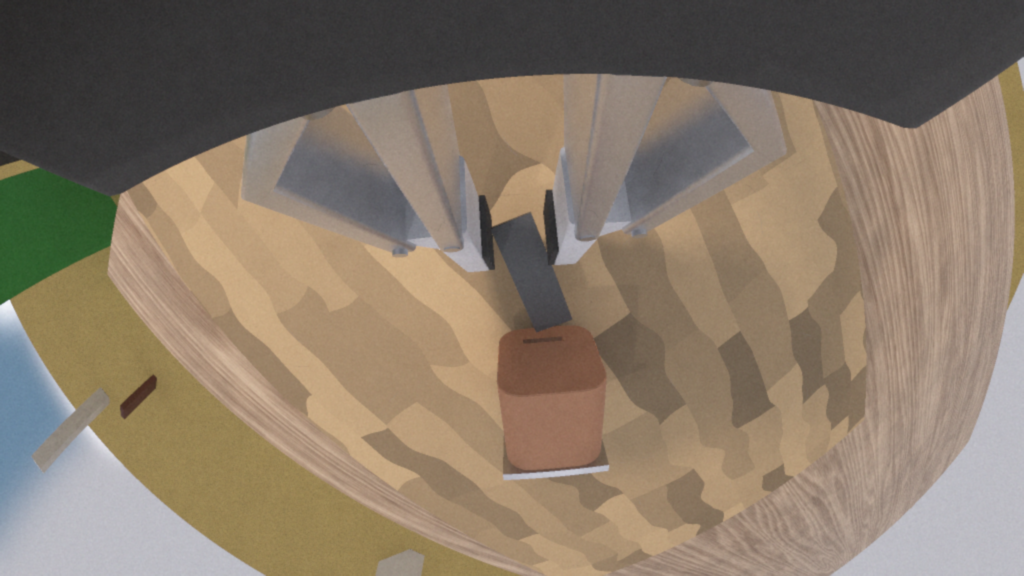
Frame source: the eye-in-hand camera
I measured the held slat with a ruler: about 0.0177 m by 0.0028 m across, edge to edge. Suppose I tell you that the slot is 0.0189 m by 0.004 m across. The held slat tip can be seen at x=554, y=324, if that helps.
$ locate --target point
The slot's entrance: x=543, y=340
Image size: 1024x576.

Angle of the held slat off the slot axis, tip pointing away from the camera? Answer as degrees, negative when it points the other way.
3

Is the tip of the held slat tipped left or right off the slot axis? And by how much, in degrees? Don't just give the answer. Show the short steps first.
Tip at x=554, y=324
50 mm back along its center line: x=513, y=226
If it were straight, that would be at x=548, y=217
The difference has a component of 36.0 px left
At about 2.45 px/mm, that's 36.0 / 2.45 = 14.7 mm
Its tail end leans asin(14.7 / 50) = 17° that way, so its tip points right
So: right, 17°
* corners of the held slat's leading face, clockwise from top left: x=535, y=329, x=571, y=316, x=572, y=319, x=536, y=332
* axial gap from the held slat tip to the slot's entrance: 8.3 mm
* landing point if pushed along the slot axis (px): x=554, y=340
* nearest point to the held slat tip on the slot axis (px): x=542, y=324
